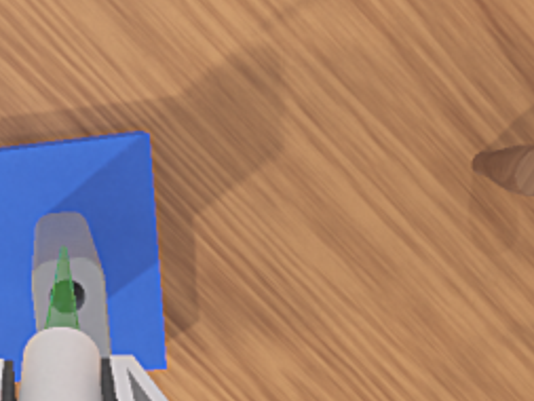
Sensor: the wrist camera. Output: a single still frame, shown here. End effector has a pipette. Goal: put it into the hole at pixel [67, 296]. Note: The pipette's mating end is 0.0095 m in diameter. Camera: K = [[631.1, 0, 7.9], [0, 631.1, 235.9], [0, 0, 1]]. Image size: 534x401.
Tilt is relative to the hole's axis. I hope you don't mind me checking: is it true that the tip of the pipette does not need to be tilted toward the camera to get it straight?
Yes
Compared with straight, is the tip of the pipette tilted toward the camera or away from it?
The tip is tilted 11° toward the camera.
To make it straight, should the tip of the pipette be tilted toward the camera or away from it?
The tip should be tilted 11° away from the camera.
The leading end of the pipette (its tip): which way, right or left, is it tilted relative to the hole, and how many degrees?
Right, 3°
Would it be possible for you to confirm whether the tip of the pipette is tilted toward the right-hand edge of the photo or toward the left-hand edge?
It is tilted toward the right-hand edge.
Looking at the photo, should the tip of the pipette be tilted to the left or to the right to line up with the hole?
To the left.
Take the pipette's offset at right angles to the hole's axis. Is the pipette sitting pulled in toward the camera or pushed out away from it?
Pulled in toward the camera, 15.1 mm.
